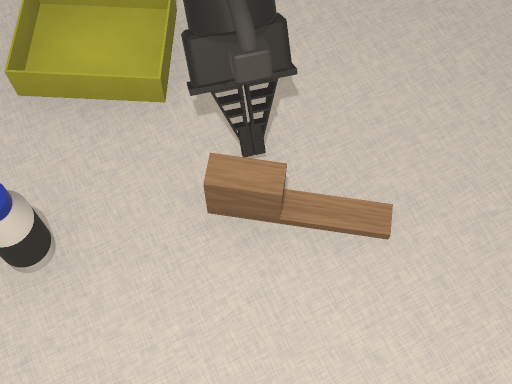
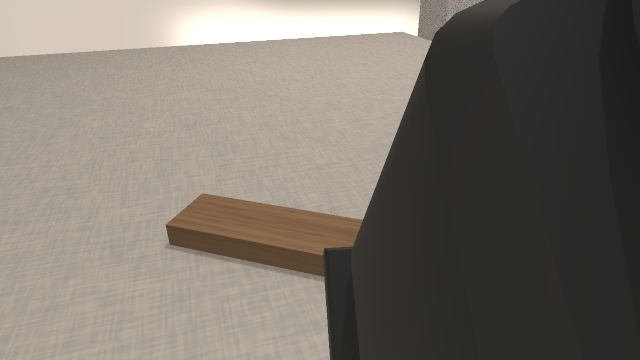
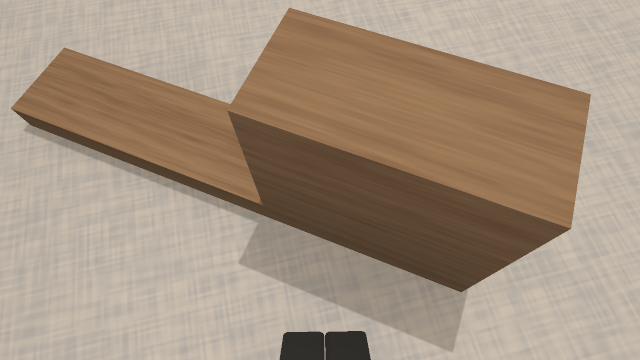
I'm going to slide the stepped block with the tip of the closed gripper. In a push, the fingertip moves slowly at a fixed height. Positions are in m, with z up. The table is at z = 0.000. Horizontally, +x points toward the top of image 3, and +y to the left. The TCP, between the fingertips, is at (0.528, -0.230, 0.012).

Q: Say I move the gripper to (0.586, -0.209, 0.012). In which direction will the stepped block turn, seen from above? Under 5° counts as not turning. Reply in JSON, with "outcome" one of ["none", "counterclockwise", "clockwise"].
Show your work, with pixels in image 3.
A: The push goes from (324, 345) to (259, 150).
In image 3, it goes mostly up.
The center of mass is at (328, 159). Projected to the push's height, it's at (327, 179).
The push's line passes left of the center of mass.
Pushing up, left of the center of mass, turns it clockwise.
Answer: {"outcome": "clockwise"}

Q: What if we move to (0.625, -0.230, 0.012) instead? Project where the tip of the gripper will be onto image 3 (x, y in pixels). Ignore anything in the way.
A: (323, 58)

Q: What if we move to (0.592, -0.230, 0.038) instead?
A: (323, 86)

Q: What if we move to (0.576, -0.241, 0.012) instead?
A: (360, 178)

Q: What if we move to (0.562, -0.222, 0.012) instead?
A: (296, 223)
